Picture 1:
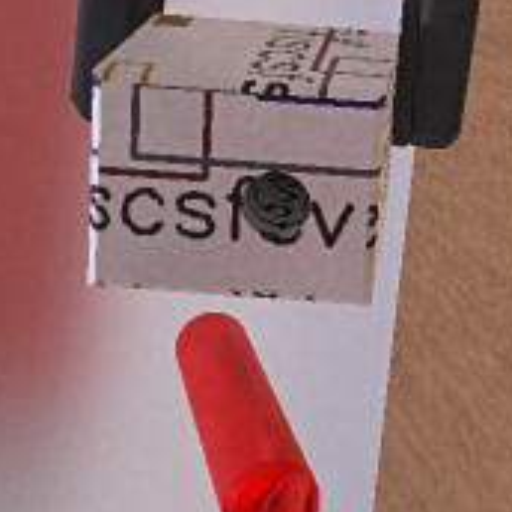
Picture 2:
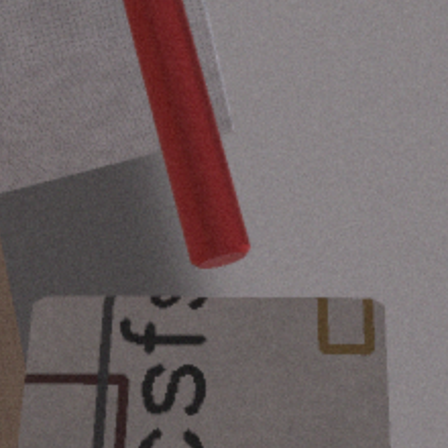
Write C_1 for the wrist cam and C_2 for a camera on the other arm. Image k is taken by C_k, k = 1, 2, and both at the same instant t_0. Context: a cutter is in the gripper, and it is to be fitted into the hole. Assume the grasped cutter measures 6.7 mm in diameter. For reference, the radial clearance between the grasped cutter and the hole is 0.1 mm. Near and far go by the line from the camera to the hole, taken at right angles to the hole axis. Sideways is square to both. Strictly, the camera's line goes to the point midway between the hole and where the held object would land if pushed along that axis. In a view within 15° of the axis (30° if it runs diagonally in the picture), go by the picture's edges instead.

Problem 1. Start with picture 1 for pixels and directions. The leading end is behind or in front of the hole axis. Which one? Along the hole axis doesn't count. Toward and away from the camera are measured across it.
behind
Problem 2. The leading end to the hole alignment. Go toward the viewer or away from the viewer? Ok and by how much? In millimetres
11 mm toward
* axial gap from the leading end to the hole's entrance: 11 mm
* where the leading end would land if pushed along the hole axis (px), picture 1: (230, 300)
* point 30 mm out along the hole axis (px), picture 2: (184, 55)
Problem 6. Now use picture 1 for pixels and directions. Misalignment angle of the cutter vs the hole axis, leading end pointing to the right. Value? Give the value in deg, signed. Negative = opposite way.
-12.5
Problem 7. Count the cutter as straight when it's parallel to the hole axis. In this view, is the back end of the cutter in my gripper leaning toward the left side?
No
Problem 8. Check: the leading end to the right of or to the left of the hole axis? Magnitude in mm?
1 mm left
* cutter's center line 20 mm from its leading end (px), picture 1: (238, 418)
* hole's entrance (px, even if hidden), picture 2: (171, 333)
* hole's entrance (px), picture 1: (276, 204)
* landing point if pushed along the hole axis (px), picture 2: (219, 360)
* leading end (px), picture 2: (222, 260)
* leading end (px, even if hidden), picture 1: (211, 345)
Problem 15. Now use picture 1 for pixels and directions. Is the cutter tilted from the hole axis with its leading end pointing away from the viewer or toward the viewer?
away
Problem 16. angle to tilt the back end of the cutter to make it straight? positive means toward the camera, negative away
-12.5°
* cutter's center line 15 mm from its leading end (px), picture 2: (188, 133)
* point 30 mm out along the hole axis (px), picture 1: (225, 327)
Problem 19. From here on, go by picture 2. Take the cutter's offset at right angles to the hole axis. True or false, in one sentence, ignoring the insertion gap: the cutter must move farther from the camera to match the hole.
False, it must not move farther from the camera.
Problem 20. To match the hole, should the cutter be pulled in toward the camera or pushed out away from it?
Pulled in
